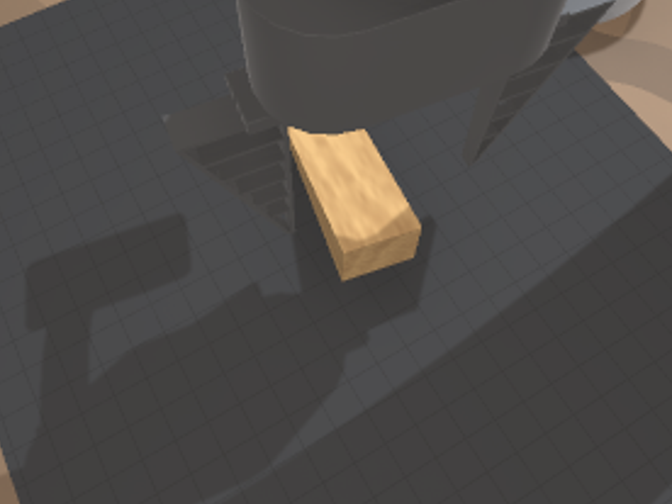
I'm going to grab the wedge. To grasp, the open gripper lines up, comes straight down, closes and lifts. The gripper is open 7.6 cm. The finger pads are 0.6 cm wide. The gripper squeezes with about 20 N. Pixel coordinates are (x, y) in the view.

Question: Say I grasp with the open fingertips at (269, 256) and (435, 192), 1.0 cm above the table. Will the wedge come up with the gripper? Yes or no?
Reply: Yes
